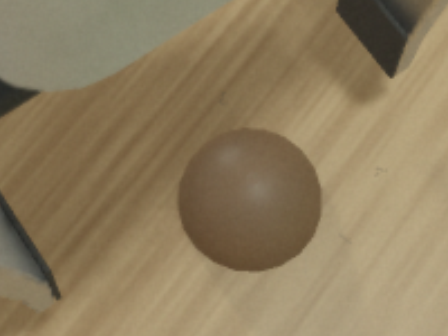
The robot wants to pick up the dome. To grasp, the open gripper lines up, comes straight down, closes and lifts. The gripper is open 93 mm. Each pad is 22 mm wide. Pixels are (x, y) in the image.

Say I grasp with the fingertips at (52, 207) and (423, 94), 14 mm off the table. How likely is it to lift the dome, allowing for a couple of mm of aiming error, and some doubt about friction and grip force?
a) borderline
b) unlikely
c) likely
b
